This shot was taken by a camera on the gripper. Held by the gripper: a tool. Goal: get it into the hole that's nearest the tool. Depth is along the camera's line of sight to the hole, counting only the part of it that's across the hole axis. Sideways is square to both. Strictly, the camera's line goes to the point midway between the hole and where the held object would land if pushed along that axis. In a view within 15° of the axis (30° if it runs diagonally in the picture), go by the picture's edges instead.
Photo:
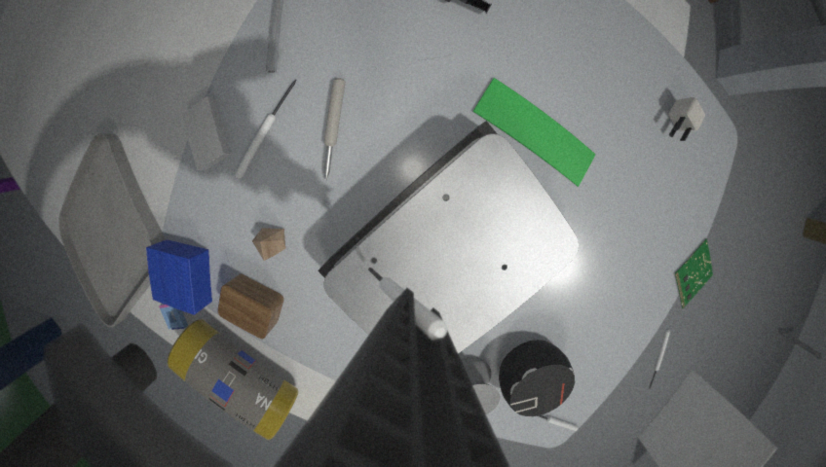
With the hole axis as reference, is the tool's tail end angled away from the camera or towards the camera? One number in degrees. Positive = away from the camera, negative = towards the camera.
-14

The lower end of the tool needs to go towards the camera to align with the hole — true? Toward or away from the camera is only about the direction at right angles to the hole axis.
yes

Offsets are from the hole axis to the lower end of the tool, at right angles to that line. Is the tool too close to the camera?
No.

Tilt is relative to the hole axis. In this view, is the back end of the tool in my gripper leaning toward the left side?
No

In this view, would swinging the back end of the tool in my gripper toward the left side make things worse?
No
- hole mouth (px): (373, 260)
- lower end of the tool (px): (368, 268)
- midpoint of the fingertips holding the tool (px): (413, 310)
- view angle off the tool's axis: 19 degrees
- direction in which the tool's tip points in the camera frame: [-0.38, -0.12, 0.92]
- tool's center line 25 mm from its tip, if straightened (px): (361, 284)
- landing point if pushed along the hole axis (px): (370, 264)
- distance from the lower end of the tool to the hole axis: 3.4 mm
